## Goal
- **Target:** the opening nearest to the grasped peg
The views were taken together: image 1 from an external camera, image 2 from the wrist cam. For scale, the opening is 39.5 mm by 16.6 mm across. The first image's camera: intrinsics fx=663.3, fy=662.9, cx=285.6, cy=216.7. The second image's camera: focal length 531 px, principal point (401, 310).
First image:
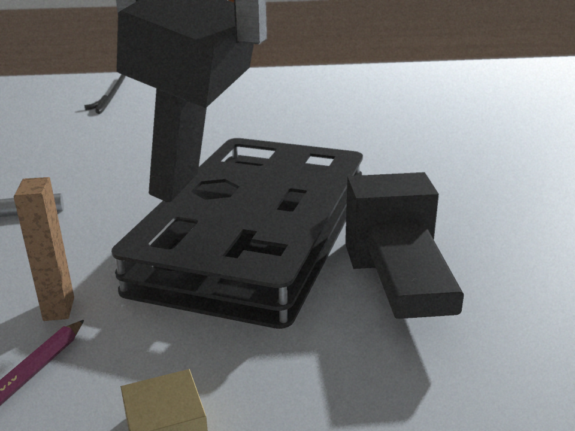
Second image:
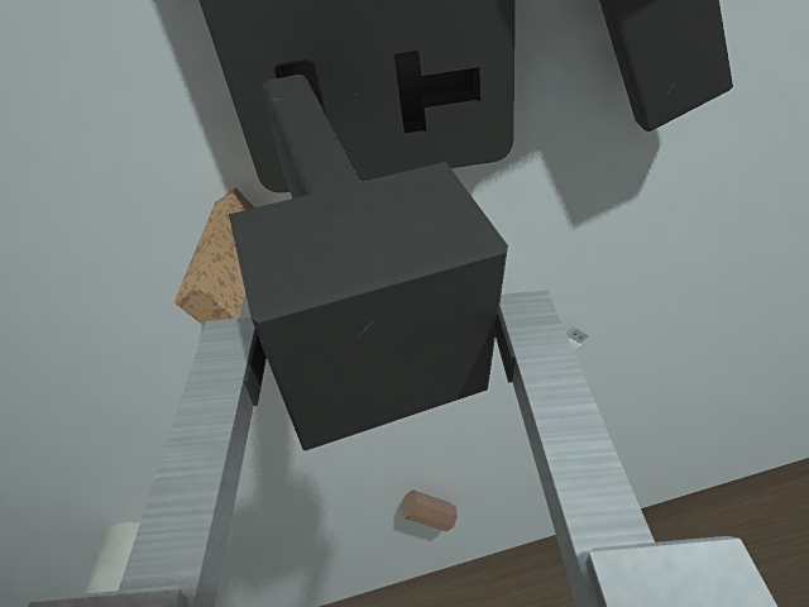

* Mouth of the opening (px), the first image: (174, 232)
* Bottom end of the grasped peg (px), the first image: (173, 183)
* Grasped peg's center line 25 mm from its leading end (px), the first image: (177, 152)
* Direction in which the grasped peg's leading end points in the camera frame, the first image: [-0.19, 0.73, 0.65]
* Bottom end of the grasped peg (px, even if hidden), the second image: (293, 127)
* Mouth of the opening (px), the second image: (304, 111)
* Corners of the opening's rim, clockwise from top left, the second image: (272, 67), (312, 61), (332, 151), (297, 156)
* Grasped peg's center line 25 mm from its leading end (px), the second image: (308, 161)
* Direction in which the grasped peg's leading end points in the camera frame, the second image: [-0.33, -0.70, 0.64]
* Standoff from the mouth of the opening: 33 mm
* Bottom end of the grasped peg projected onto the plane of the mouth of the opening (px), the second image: (301, 96)
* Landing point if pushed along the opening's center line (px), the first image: (178, 227)
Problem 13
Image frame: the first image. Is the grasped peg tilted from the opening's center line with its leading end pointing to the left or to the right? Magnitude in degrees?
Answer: 9° left
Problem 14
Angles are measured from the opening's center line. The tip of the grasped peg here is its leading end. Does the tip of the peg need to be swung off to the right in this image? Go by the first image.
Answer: Yes.
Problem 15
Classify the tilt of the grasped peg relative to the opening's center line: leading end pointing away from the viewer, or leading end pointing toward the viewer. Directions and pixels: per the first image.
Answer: Away
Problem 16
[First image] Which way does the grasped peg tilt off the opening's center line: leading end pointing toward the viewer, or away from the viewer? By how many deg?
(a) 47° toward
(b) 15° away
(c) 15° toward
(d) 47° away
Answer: b
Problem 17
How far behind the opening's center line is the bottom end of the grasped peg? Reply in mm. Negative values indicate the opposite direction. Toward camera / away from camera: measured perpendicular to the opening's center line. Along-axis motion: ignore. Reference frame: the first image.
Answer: 5
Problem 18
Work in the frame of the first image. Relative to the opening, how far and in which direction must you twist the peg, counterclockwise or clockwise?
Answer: Twist it 3° counterclockwise.
